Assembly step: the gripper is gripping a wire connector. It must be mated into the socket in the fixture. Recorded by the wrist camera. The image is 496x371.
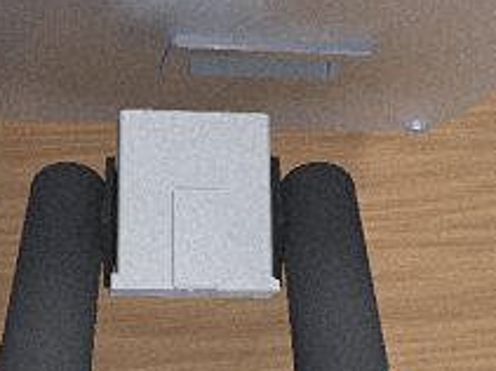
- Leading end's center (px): (192, 118)
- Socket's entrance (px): (264, 67)
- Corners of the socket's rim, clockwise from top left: (192, 54), (347, 61), (330, 80), (183, 74)
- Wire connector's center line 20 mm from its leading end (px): (192, 258)
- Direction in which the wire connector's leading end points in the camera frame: [0.00, -0.95, 0.30]
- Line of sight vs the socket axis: 73°
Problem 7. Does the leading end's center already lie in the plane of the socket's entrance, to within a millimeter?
No
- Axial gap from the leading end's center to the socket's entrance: 6.0 mm
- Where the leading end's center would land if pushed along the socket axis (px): (192, 78)
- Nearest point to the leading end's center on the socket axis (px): (264, 109)
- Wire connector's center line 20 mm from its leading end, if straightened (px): (192, 258)
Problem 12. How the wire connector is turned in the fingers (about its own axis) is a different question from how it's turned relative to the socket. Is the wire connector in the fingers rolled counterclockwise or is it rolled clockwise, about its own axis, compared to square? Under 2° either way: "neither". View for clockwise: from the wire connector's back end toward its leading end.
Clockwise
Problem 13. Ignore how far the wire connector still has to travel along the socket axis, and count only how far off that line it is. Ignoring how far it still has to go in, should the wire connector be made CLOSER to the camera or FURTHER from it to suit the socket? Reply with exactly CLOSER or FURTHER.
CLOSER
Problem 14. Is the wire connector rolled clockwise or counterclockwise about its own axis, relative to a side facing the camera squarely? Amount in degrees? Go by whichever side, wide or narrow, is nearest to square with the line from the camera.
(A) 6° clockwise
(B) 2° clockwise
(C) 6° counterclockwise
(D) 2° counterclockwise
A
